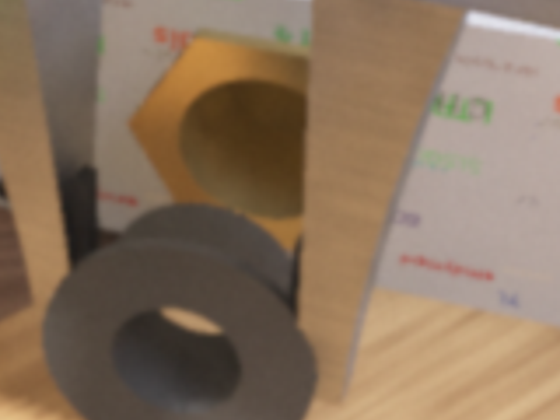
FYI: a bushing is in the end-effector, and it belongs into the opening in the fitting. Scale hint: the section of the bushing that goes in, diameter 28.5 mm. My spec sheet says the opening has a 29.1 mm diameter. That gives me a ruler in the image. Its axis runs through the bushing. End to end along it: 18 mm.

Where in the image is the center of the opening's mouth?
(261, 151)
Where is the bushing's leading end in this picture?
(203, 283)
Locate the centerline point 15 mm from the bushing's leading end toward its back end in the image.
(180, 347)
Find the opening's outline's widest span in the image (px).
175 px
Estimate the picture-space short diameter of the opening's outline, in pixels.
134 px
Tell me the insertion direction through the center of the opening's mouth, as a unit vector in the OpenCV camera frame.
[0.33, -0.62, 0.71]
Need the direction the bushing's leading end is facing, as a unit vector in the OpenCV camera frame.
[0.27, -0.55, 0.79]
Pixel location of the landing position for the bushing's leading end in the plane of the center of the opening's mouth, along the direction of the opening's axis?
(261, 143)
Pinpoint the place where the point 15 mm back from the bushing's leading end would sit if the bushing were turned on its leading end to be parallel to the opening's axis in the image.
(173, 354)
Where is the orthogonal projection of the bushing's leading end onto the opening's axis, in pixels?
(203, 291)
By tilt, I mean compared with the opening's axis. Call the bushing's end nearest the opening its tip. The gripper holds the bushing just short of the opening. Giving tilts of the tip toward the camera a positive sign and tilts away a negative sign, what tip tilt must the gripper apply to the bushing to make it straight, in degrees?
+7°
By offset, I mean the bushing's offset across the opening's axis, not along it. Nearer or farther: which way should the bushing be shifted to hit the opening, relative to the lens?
Farther
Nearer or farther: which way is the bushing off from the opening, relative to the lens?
Nearer
